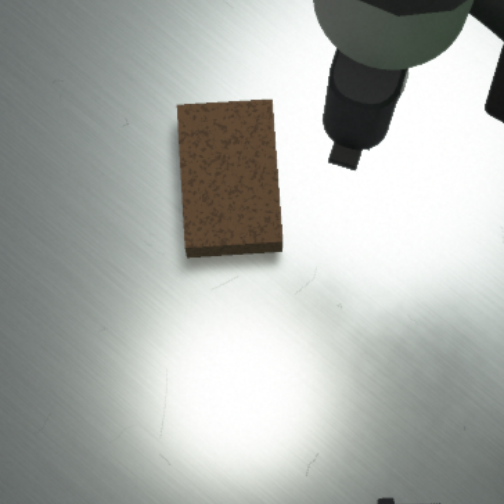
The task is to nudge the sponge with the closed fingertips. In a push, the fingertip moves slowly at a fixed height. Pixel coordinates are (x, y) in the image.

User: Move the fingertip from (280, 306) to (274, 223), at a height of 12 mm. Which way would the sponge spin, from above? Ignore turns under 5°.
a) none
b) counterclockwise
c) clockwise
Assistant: b
